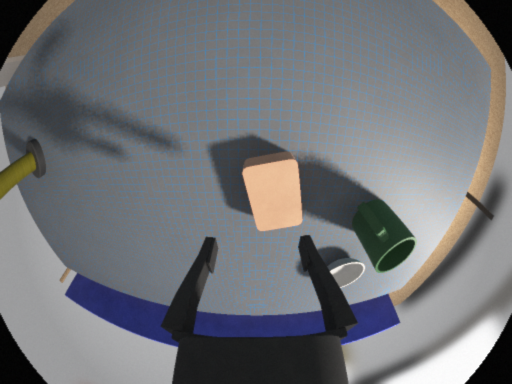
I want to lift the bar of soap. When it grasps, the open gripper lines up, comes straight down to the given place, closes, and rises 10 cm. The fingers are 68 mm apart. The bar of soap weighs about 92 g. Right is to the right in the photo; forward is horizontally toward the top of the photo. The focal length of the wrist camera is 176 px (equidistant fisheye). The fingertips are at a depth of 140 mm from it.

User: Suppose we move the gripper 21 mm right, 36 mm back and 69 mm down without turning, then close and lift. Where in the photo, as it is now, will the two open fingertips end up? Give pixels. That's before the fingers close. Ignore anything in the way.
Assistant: (246, 222) and (300, 221)

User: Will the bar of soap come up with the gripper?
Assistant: No

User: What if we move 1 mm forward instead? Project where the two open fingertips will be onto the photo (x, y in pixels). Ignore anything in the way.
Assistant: (216, 241) and (299, 240)

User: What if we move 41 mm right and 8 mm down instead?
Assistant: (265, 236) and (339, 232)

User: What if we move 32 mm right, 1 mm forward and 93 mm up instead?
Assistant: (256, 364) and (372, 342)

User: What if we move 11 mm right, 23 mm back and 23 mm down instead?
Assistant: (234, 241) and (301, 239)

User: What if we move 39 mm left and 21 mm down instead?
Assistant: (182, 224) and (252, 225)

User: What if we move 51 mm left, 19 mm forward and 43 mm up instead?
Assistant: (133, 262) and (229, 273)

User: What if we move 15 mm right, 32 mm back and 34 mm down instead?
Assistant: (239, 240) and (301, 238)
